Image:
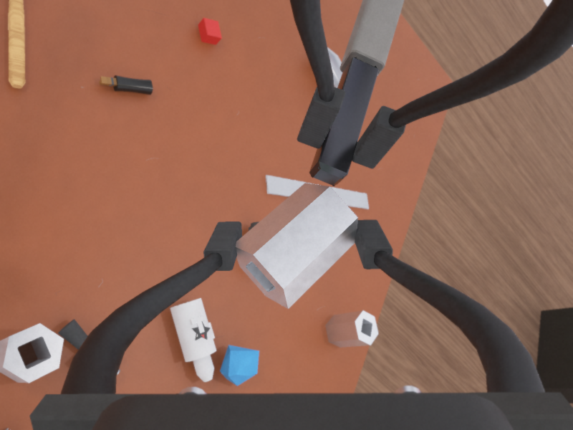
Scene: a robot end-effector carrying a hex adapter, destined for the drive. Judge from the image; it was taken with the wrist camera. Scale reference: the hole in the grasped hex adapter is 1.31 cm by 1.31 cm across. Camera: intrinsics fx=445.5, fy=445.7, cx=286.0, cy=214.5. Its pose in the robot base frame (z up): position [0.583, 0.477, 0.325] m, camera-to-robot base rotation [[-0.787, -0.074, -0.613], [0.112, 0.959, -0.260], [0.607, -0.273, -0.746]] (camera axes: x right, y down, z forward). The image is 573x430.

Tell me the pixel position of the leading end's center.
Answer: [331, 211]
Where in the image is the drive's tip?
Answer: [326, 177]
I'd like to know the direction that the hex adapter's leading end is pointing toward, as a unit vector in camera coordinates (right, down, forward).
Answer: [0.70, -0.61, 0.37]
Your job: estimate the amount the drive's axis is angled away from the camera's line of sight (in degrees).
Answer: 64
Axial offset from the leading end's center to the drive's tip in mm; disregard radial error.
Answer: 10 mm
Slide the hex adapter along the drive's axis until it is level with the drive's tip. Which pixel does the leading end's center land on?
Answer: [337, 189]
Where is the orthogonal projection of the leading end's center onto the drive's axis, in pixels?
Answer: [319, 199]
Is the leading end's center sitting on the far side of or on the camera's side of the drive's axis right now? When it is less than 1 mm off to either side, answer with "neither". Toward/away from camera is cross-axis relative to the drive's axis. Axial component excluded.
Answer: Far side
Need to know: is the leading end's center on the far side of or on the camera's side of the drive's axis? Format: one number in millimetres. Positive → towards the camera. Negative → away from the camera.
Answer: -8
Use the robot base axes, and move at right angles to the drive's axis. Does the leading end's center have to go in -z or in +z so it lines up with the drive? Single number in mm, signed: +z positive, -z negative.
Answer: +3
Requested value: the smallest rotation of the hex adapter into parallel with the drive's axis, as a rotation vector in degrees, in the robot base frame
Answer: [11, 0, 26]
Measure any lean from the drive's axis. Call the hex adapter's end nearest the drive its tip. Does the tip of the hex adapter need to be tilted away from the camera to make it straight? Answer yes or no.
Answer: no
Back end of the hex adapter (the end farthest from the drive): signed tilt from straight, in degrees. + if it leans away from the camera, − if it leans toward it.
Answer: -7°
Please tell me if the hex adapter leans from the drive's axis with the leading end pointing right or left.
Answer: Right
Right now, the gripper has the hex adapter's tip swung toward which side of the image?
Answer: Right
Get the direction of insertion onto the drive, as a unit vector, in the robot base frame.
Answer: [-0.38, -0.91, 0.17]
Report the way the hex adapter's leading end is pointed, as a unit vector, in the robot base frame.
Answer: [-0.73, -0.60, 0.32]
